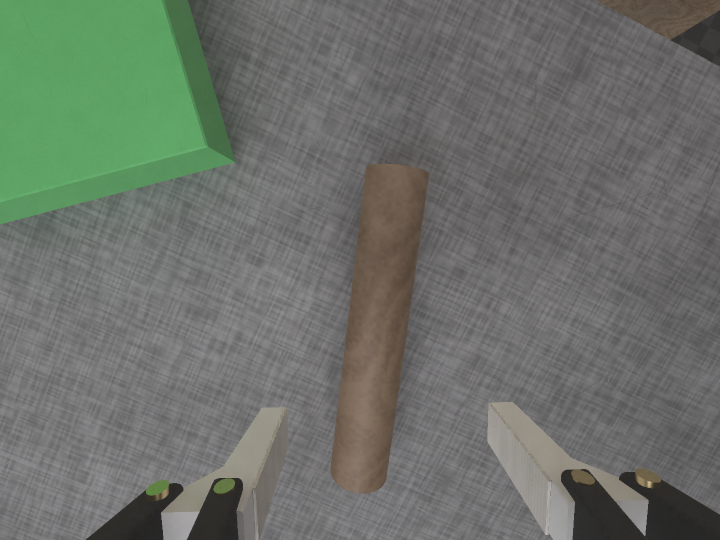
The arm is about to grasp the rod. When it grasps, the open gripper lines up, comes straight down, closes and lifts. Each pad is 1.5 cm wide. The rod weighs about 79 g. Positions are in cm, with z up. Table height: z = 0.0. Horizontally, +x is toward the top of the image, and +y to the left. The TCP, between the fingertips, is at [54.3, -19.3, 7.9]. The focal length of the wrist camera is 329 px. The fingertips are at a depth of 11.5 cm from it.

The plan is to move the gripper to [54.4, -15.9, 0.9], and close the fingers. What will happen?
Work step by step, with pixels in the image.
Open fingertips: [254, 352] and [379, 349]
Their height above the table: 0.9 cm
Way in: a finger hits the rod at [383, 352].
Answer: A finger hits the rod on the way in.

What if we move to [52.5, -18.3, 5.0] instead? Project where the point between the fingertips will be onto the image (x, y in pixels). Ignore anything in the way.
[359, 426]

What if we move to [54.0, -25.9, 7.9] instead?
[575, 432]

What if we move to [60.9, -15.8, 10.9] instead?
[257, 237]

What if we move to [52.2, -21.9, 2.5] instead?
[427, 401]

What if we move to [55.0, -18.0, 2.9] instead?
[353, 353]

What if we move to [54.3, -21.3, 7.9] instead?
[445, 423]
